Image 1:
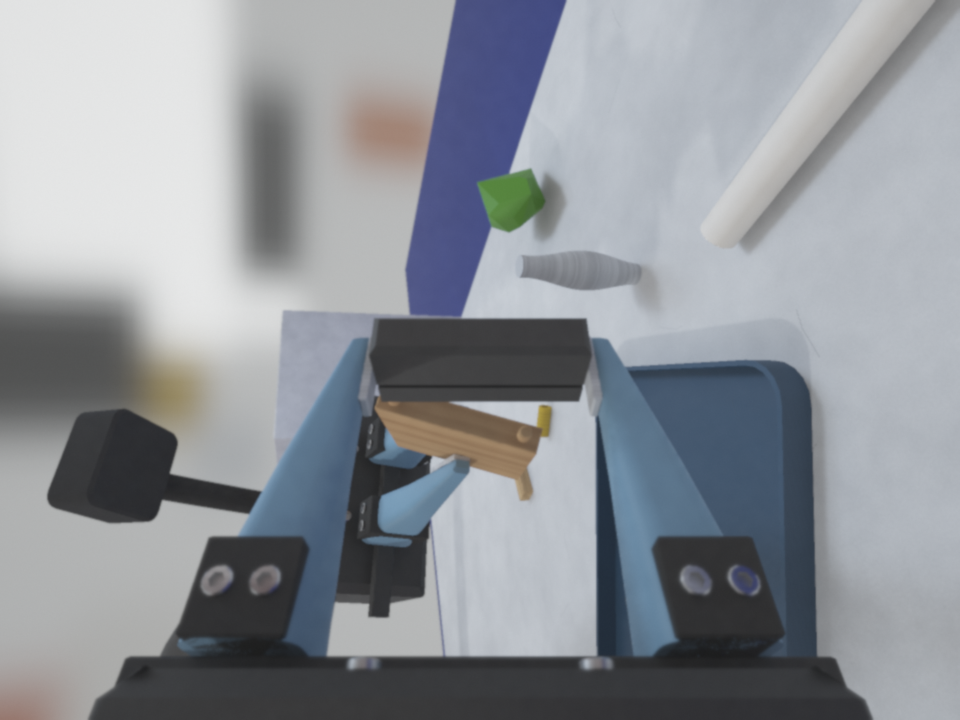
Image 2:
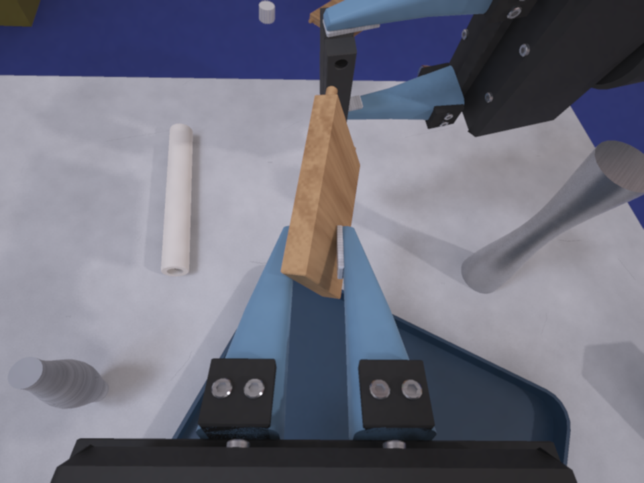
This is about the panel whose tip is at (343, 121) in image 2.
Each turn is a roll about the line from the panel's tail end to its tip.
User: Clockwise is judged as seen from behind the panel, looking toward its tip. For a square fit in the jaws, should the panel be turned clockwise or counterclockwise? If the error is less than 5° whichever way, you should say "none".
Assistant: clockwise
